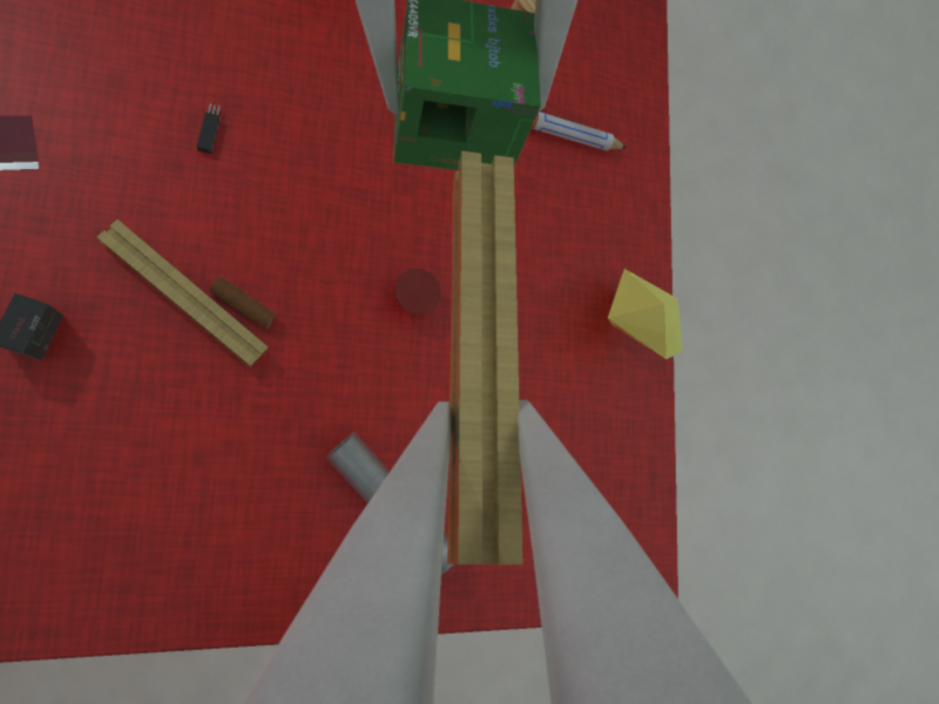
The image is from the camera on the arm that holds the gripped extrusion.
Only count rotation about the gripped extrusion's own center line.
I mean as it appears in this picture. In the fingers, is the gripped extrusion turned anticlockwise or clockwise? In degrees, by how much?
13° clockwise

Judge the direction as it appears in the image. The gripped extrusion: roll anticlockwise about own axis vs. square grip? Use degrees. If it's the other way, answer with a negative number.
-13
